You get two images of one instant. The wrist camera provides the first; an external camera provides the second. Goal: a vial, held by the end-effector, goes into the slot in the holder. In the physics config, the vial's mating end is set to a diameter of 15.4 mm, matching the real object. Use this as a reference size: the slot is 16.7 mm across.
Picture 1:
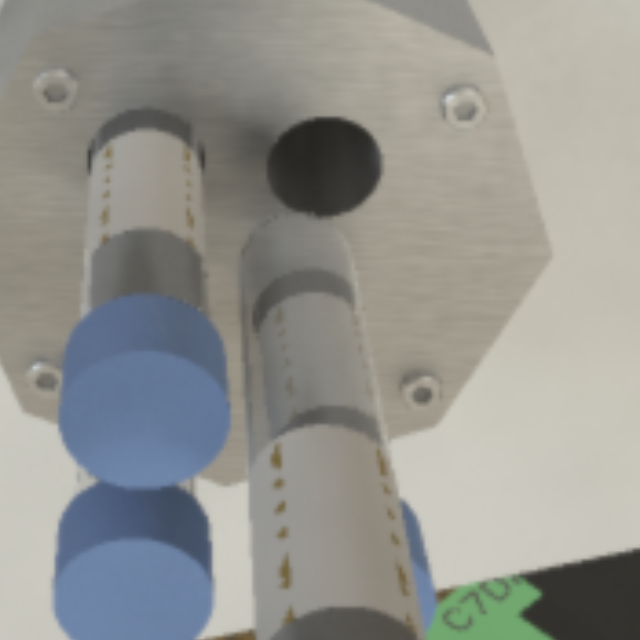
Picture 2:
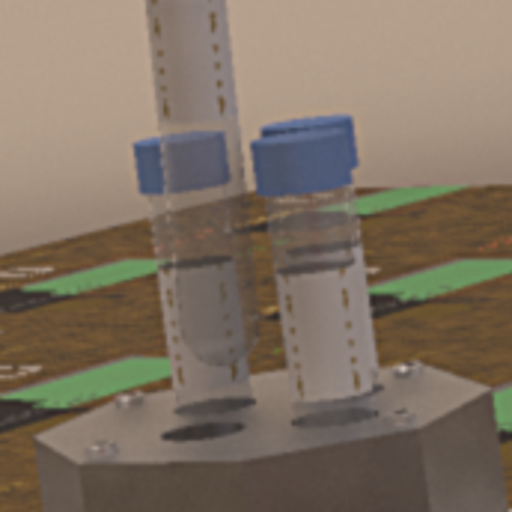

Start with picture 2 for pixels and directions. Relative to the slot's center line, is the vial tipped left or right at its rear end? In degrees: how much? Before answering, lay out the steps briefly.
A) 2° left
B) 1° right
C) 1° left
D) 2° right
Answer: Tip at (224, 364)
50 mm back along its center line: (197, 110)
If it were straight, that would be at (189, 110)
The difference has a component of 7.1 px right
At about 5.2 px/mm, that's 7.1 / 5.2 = 1.4 mm
Its rear end leans asin(1.4 / 50) = 2° that way, so its tip points left
=> D
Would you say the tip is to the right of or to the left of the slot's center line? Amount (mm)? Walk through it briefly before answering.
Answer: Tip at (224, 364), slot at (202, 431)
Gap along the axis ≈ 11.7 mm
Pushed straight in, it lands at (232, 424)
Its miss has a component of 29.8 px right
Scale that way ≈ 5.17 px/mm
Offset = 29.8 / 5.17 = 5.8 mm
=> 5.8 mm right
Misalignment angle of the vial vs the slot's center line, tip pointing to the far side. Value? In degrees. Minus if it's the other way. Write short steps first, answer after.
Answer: If it were straight, the vial would be seen about 80° from end-on
It's seen about 78° from end-on
Its rear end leans 80 - 78 = 2° to the near side, so its tip points to the far side
=> +2
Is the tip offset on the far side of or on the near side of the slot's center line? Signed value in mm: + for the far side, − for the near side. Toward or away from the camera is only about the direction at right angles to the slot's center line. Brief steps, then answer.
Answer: Picture 2: tip at (224, 364), slot at (202, 431)
Picture 1: tip at (292, 240), slot at (324, 167)
Let g be the gap along the axis, d the offset away from picture 2's camera, and s the offset to the right in picture 2
s ≈ 5.8 mm
In picture 2 it looks 12.3 mm out along the axis: 0.98 g + 0.19 d = 12.3
In picture 1 it looks 8.8 mm out along the axis: 0.52 g + 0.84 d - 0.14 s = 8.8
Solving: g = 11.7 mm, d = 4.2 mm
=> +4.2
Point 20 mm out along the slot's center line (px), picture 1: (341, 247)
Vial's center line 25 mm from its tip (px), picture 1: (305, 350)
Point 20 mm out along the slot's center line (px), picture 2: (189, 329)
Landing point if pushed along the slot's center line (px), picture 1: (285, 194)
